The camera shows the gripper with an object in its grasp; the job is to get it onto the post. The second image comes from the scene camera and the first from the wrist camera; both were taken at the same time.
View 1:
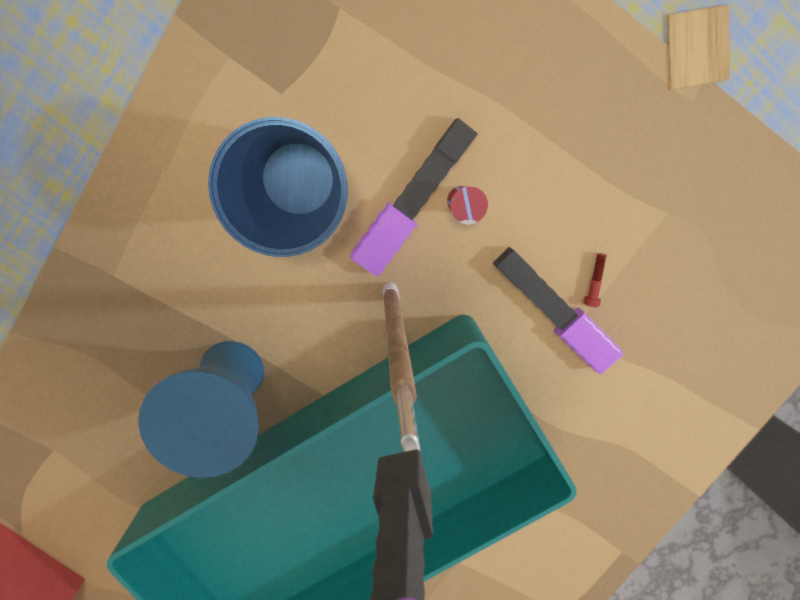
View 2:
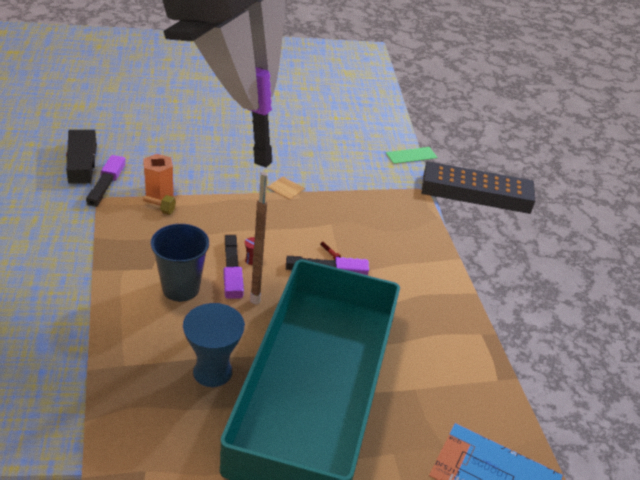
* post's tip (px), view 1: [410, 446]
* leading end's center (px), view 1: [404, 475]
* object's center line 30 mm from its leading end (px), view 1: [400, 571]
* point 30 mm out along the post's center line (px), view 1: [422, 535]
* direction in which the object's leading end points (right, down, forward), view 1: [0.03, -0.19, 0.98]
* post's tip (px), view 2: [264, 173]
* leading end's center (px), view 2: [263, 163]
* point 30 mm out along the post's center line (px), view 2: [266, 140]
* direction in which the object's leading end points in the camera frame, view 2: [0.01, 0.77, 0.64]
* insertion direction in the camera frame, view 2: [-0.10, 0.76, 0.64]
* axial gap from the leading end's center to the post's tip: 10.5 mm
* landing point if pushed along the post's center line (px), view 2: [262, 174]
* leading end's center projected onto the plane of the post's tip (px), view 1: [401, 449]

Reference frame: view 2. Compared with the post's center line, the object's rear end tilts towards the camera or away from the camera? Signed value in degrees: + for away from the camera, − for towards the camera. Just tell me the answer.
0

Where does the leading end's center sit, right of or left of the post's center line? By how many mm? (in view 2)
left, 1.0 mm

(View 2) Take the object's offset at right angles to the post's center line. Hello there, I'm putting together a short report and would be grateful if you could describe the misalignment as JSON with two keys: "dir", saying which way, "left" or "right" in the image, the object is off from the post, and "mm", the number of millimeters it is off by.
{"dir": "left", "mm": 1.0}

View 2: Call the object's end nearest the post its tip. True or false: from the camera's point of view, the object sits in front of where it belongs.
True

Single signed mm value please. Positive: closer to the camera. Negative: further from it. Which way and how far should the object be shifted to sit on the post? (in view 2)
-1.9

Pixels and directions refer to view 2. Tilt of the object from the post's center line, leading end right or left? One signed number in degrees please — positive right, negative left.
7

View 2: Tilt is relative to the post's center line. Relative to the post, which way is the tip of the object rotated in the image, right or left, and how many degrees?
Right, 7 degrees

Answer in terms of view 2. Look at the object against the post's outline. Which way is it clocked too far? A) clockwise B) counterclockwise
A

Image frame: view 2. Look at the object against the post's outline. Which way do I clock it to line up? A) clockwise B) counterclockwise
B

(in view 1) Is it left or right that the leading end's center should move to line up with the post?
right
